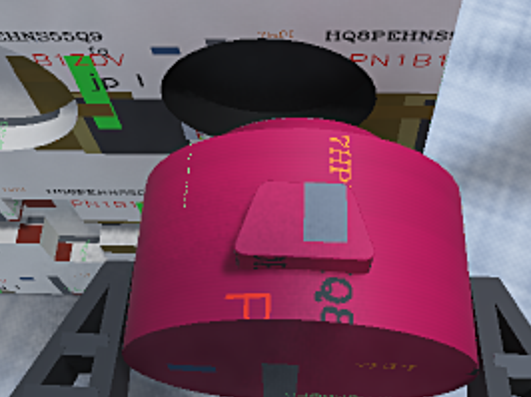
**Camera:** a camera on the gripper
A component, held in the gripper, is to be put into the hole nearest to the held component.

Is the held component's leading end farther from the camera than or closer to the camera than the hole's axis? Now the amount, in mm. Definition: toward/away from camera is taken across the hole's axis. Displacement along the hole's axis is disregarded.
3.9 mm farther
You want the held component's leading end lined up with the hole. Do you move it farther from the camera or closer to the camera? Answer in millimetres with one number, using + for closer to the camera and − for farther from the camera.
+3.9
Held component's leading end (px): x=301, y=163
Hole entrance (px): x=268, y=98
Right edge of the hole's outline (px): x=376, y=101
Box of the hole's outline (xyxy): [160, 38, 376, 146]
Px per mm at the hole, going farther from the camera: 3.3
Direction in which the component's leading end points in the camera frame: [0.06, -0.82, 0.56]
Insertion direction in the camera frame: [0.05, -0.84, 0.55]
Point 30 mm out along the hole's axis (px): x=260, y=297
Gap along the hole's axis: 8.7 mm
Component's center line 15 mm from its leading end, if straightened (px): x=300, y=261
